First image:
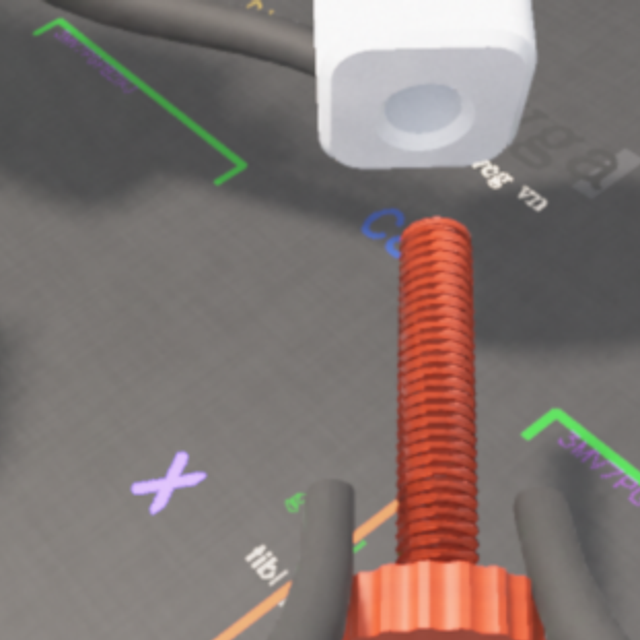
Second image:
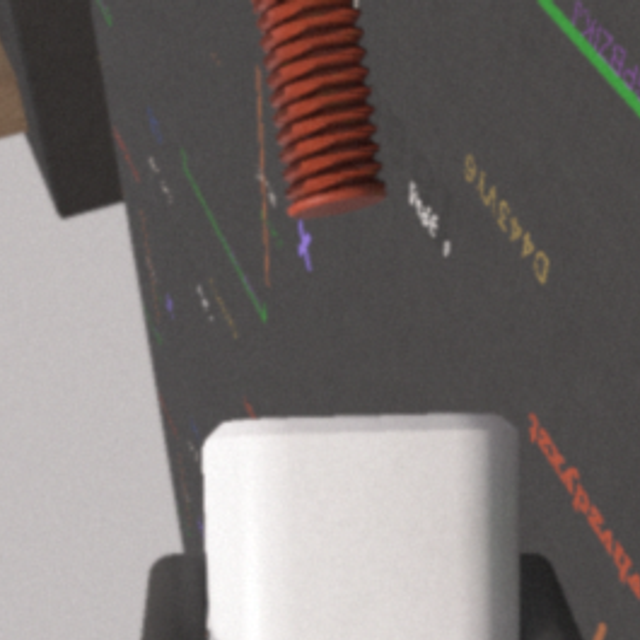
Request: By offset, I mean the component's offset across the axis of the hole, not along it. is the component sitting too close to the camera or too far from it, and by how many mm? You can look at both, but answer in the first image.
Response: too close to the camera, 2.4 mm
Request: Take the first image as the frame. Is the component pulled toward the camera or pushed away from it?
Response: pulled
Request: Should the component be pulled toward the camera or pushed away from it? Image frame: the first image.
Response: pushed
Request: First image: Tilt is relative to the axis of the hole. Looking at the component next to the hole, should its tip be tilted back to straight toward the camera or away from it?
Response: Its tip should be tilted back toward the camera.
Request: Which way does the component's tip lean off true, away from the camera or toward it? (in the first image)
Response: Away
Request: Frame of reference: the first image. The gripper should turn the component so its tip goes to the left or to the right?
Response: So the tip goes to the left.
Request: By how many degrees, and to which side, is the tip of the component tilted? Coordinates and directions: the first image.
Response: 3° to the right
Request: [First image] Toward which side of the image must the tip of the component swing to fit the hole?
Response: Left
